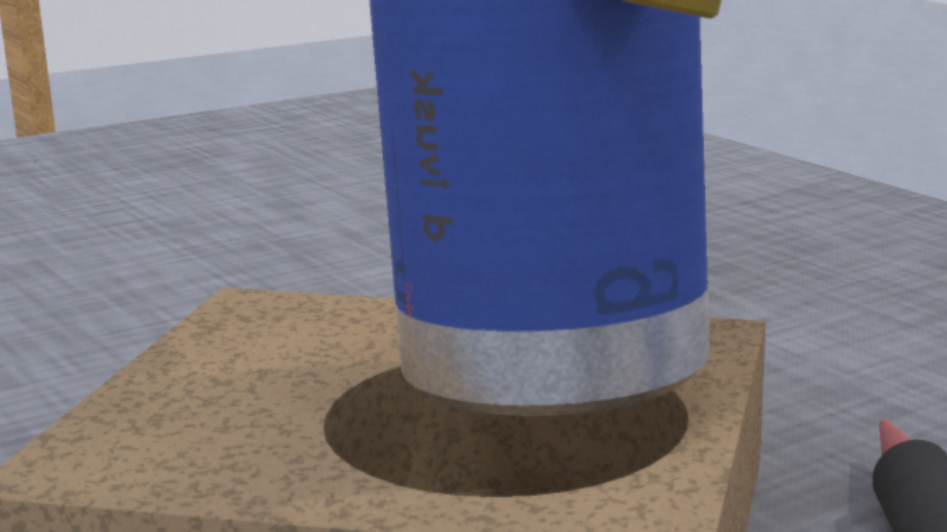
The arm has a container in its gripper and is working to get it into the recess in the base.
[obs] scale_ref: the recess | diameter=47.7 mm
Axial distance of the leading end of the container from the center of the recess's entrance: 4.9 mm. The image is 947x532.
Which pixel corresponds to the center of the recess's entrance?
[507, 415]
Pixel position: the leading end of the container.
[556, 371]
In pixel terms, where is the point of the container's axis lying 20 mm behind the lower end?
[548, 223]
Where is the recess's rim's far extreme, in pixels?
[508, 350]
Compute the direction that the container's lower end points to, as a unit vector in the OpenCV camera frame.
[0.05, 0.96, 0.28]
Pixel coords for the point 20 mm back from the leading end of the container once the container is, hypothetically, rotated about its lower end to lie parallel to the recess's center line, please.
[555, 226]
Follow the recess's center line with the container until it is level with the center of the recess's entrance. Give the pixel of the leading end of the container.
[556, 405]
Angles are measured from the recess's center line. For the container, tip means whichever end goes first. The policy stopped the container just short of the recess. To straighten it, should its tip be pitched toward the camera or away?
Its tip should be pitched away from the camera.
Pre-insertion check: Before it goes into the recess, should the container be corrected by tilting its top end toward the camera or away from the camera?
Its top end should be tilted 5° toward the camera.
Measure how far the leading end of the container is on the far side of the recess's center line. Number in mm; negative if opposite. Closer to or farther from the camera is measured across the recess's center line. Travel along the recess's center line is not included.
3.0
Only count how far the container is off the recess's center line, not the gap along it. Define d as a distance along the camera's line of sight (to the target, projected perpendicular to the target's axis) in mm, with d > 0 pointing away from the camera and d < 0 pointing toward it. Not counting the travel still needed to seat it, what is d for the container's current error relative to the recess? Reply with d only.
3.0
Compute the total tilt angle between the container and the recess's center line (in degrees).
6
